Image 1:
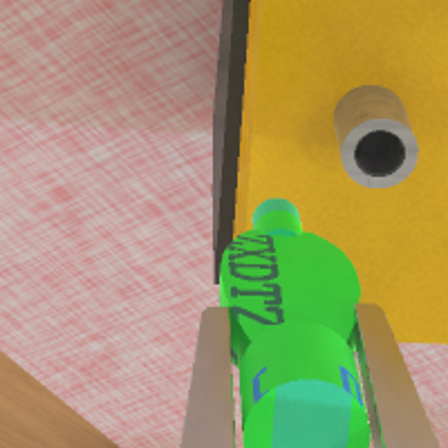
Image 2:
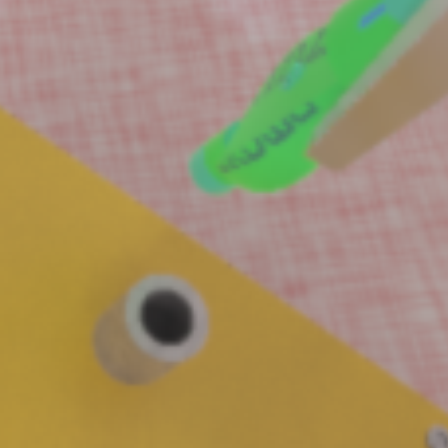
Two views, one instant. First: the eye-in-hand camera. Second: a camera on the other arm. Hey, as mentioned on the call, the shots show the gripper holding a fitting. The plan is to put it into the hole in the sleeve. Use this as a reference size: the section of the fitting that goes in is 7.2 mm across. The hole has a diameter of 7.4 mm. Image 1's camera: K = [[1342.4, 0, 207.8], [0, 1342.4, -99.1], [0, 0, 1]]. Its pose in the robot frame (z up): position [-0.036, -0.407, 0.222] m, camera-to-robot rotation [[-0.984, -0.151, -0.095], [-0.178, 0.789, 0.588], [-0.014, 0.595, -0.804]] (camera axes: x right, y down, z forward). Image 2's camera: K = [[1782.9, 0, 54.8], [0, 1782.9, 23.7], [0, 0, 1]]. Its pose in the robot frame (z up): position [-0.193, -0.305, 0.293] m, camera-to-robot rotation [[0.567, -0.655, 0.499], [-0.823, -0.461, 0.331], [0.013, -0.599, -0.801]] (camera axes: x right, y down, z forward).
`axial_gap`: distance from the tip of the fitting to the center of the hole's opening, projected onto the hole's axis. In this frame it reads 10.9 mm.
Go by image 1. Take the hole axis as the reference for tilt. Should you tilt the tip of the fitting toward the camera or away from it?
toward
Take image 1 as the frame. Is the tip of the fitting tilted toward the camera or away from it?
away
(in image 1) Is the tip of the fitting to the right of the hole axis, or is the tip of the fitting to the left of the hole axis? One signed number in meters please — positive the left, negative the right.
0.0177
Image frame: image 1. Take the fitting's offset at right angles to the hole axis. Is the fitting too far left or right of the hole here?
left
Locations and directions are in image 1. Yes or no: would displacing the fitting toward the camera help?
Yes
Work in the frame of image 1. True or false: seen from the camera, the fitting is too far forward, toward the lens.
False
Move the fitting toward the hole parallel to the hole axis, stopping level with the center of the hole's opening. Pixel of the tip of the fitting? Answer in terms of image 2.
(181, 198)
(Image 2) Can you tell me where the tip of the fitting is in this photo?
(211, 171)
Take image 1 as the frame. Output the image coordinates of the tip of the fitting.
(276, 218)
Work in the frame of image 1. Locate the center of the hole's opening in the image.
(379, 153)
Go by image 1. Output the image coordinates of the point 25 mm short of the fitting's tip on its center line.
(287, 301)
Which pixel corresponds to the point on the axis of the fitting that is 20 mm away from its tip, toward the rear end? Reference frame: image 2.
(283, 120)
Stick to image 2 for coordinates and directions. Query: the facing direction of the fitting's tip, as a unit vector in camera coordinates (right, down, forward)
[-0.38, 0.39, 0.84]
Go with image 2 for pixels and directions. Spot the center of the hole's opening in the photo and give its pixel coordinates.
(167, 317)
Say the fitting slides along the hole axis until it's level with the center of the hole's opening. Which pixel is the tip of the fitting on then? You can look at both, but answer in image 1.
(272, 184)
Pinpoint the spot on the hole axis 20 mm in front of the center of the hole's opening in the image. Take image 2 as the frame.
(226, 272)
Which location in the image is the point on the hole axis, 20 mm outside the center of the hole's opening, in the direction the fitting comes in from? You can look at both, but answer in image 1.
(397, 216)
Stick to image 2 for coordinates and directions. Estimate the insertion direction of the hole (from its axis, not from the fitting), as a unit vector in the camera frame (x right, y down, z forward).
[-0.32, 0.43, 0.84]
